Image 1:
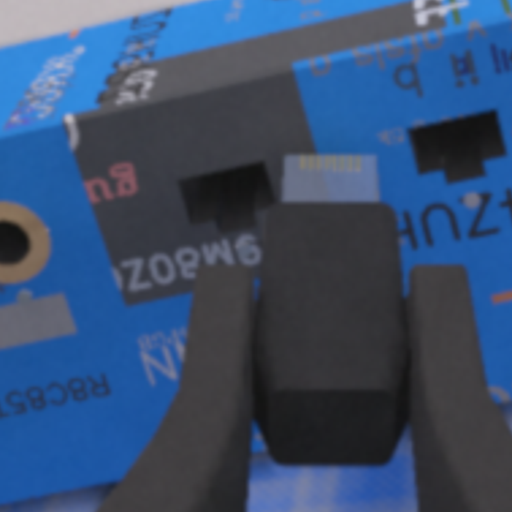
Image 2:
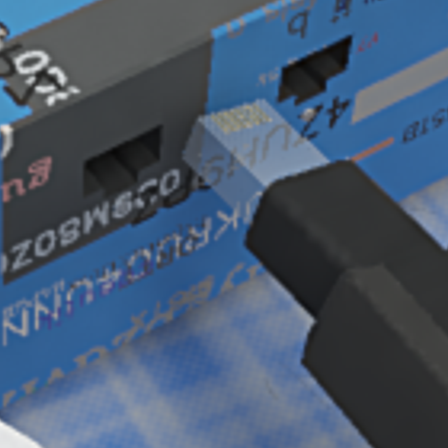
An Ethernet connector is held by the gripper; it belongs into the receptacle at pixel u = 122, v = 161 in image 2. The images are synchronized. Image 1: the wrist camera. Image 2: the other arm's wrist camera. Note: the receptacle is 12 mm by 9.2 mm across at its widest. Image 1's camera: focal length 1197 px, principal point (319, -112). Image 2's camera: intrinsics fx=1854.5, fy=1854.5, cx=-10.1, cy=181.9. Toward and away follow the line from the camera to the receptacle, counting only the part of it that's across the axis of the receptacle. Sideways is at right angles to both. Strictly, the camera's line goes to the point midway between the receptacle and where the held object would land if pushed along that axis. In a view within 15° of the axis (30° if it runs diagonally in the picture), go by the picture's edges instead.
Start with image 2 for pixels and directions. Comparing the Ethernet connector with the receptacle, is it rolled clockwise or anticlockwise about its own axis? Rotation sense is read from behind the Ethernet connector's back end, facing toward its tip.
Clockwise

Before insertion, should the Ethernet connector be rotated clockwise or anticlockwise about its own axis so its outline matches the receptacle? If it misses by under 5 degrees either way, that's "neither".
Anticlockwise

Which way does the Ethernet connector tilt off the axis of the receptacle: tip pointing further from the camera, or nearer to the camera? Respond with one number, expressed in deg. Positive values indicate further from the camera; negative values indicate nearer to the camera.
-1.1

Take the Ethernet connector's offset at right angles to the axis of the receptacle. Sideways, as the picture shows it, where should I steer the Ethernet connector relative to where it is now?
Further left

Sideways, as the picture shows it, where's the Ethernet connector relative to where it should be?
Too far right
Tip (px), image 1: (330, 176)
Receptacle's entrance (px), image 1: (227, 193)
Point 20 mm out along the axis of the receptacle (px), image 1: (210, 281)
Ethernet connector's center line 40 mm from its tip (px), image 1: (331, 386)
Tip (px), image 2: (222, 127)
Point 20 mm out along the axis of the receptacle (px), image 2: (216, 263)
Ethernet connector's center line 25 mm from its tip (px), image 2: (348, 253)
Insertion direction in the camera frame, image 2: [-0.53, -0.62, 0.57]
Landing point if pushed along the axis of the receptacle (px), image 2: (212, 116)
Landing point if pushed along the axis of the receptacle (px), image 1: (330, 168)
